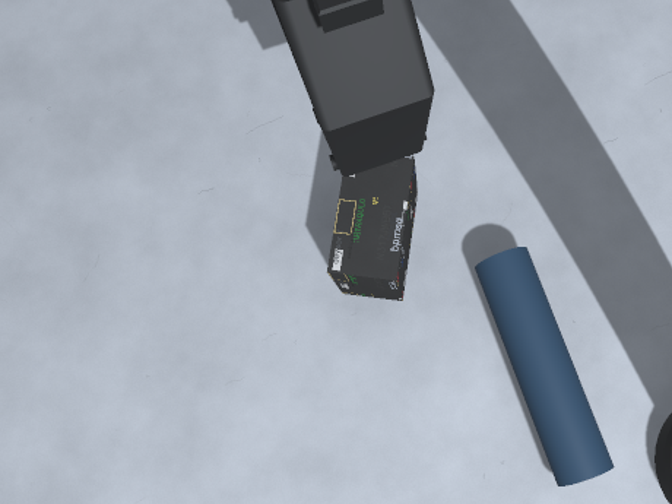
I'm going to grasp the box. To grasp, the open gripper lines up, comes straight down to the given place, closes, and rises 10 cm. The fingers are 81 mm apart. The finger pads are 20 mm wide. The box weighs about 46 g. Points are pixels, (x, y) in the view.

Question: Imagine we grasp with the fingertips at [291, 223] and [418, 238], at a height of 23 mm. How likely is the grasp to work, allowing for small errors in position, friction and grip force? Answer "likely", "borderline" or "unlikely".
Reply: likely
